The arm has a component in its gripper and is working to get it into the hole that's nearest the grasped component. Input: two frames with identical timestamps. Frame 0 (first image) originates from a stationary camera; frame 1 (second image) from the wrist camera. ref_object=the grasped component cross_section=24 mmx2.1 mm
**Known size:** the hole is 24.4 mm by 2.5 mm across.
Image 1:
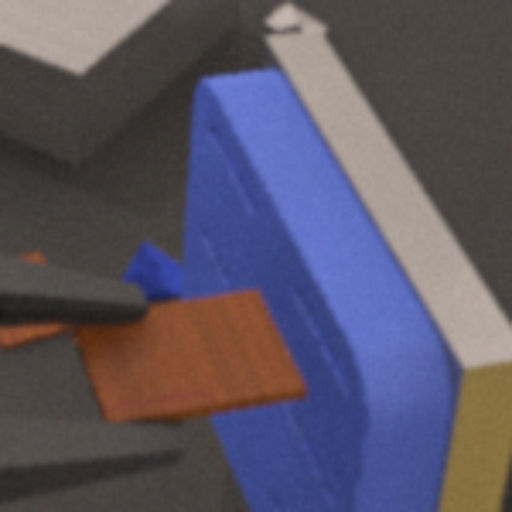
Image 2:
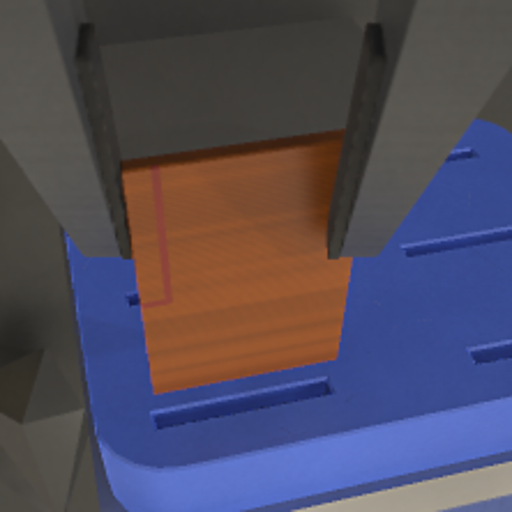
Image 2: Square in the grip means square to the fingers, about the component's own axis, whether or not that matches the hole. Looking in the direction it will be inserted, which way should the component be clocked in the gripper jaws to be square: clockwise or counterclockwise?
Clockwise
